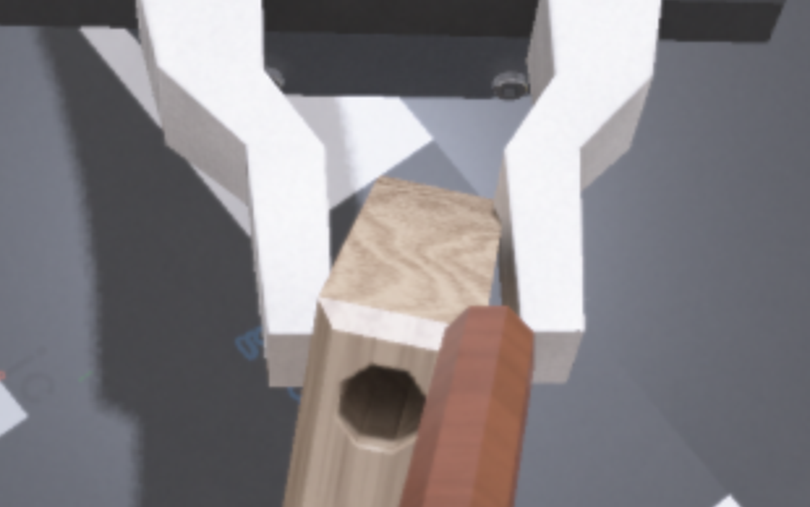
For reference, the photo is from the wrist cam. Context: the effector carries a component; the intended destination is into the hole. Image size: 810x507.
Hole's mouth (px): (381, 408)
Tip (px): (489, 346)
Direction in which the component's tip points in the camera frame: [0.04, -0.51, 0.86]
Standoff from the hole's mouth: 8.9 mm
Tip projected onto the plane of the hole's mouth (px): (494, 316)
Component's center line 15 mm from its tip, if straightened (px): (480, 405)
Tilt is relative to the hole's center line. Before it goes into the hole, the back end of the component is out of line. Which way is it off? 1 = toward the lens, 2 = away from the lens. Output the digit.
2
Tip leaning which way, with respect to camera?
Toward the camera.
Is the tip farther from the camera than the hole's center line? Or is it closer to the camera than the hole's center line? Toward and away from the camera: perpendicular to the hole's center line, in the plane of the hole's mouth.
Closer
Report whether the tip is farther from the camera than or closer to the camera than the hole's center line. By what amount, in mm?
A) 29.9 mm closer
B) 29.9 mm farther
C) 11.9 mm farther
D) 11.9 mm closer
D
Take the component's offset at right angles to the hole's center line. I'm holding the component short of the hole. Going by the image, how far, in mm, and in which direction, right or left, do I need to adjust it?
8.4 mm, left
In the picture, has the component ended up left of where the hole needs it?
No
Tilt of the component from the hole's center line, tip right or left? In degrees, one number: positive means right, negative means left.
0
